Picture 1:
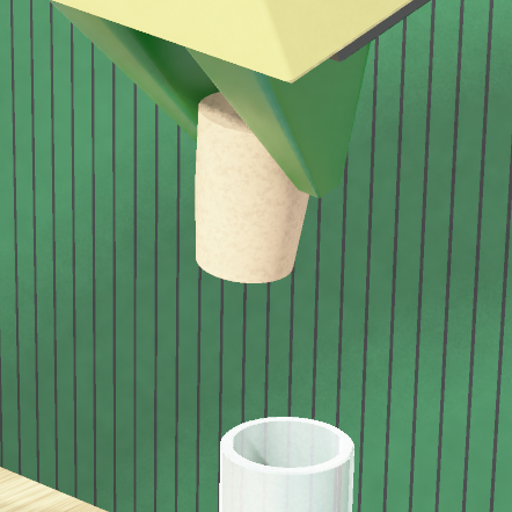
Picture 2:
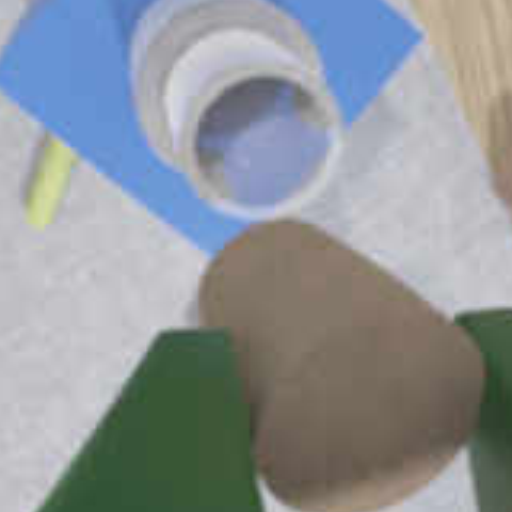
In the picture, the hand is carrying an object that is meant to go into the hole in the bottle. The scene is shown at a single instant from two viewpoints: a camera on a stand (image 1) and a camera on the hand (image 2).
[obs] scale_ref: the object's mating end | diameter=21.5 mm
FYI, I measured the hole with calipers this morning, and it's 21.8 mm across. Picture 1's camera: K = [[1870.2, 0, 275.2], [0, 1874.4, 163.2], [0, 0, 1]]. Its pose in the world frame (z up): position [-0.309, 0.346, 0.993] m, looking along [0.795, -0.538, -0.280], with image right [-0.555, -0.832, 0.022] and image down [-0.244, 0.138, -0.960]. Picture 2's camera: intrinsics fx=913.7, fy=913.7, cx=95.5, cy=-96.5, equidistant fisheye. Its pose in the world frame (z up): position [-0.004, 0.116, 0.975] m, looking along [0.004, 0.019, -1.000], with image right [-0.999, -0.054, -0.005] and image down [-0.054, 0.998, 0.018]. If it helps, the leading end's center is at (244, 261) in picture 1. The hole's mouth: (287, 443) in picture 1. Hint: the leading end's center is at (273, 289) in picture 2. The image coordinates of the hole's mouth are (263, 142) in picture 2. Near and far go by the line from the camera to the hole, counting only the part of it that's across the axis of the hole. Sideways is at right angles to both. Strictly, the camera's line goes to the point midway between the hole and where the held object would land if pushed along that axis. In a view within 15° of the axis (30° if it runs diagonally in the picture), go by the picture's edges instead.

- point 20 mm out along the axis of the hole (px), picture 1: (289, 348)
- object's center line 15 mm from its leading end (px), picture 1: (252, 188)
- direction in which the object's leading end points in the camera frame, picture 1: [-0.10, 0.92, 0.38]
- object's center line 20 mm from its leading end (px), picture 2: (334, 369)
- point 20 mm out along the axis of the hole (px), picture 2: (288, 182)
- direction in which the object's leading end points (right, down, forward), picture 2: [-0.13, -0.02, 0.99]
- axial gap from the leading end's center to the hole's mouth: 37.7 mm
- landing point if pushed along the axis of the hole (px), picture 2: (230, 189)
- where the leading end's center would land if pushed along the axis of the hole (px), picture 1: (241, 444)
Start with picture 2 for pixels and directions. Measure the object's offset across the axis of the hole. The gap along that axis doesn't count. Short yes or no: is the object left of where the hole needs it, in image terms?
Yes
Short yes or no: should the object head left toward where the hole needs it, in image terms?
No
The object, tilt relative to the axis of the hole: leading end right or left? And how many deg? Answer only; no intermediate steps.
7° left
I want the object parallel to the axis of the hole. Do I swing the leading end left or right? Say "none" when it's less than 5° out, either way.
right
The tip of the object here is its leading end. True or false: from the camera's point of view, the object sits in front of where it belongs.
False
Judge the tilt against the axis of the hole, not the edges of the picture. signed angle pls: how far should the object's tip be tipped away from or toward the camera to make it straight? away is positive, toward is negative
+4°
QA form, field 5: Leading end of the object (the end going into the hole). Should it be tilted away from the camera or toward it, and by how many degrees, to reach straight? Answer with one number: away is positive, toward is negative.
4°
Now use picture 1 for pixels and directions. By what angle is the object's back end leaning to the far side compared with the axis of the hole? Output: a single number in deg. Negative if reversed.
-6
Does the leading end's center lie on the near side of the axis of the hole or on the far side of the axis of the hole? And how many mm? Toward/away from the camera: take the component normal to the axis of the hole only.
0.7 mm to the near side
